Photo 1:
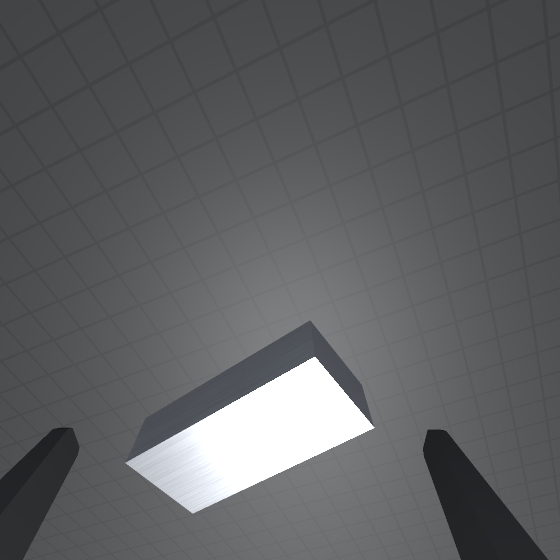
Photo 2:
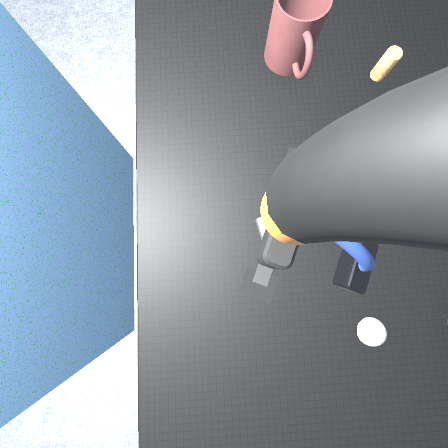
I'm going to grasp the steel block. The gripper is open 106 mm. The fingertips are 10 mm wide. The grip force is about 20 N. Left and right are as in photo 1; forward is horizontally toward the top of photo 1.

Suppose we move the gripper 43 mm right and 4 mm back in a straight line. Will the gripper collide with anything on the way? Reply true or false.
true
